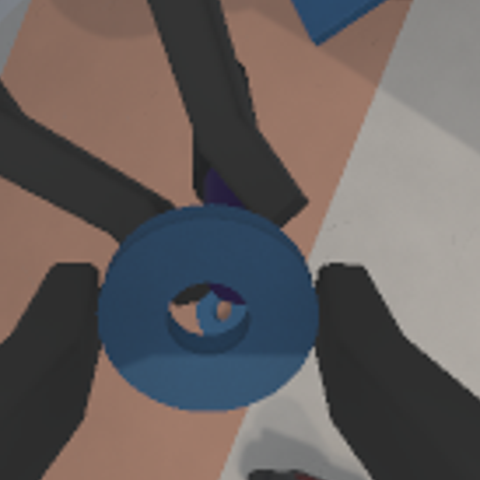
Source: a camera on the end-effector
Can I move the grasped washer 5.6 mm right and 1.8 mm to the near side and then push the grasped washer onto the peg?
Yes. It's already straight, so go ahead.
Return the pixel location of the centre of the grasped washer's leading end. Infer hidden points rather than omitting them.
(208, 300)
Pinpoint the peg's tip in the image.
(240, 278)
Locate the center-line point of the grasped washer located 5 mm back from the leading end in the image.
(208, 317)
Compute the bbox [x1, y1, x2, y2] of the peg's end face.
[213, 254, 267, 302]
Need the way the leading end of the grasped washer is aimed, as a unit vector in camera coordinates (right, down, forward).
[-0.01, -0.28, 0.96]
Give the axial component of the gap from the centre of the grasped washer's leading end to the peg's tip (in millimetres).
3.1
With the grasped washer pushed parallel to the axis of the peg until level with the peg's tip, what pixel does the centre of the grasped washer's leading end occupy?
(208, 290)
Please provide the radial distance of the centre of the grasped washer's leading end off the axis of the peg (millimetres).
5.9
